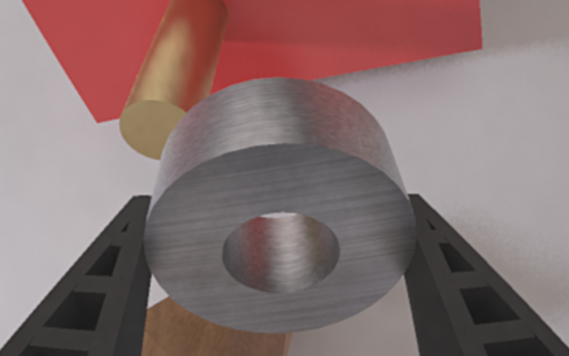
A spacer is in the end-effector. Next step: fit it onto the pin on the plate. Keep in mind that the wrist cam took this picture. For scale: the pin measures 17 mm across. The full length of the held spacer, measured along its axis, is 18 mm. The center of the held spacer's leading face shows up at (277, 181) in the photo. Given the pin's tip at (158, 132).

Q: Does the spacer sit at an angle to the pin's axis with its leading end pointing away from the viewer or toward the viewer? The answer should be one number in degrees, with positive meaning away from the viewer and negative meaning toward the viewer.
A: 10
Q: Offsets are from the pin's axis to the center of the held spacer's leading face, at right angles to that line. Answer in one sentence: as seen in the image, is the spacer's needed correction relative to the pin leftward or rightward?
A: Its needed correction is leftward.
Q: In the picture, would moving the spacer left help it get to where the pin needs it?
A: Yes
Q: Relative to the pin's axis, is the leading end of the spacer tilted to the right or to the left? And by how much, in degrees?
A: 3 degrees left
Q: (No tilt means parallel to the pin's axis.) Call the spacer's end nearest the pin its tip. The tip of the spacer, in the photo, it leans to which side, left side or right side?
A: left
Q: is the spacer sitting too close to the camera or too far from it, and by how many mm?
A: too close to the camera, 8.1 mm
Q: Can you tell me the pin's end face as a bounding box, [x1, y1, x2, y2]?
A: [119, 100, 199, 160]
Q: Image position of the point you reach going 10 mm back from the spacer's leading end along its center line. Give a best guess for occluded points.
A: (279, 220)
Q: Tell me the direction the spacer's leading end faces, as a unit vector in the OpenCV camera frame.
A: [0.02, -0.57, 0.82]
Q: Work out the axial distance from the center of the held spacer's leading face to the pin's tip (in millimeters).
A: 14.4
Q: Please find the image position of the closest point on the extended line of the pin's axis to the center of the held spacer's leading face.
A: (142, 184)
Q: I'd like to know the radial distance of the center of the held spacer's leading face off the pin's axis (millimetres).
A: 25.2
